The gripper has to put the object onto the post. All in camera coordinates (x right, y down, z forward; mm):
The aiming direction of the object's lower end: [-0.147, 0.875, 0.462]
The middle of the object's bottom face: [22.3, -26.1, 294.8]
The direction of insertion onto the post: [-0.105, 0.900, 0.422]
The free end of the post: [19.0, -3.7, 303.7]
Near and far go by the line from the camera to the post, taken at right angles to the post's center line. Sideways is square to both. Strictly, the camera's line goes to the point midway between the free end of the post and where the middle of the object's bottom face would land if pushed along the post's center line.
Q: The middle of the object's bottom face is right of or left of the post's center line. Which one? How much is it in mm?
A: Right, 0.6 mm

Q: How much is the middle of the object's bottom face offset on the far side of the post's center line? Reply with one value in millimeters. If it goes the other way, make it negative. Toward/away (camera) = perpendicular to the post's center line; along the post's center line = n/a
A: +1.6

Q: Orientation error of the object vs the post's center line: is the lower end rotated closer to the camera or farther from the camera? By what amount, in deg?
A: Farther, 2 degrees

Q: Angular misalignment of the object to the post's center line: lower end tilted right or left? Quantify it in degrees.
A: Left, 3 degrees
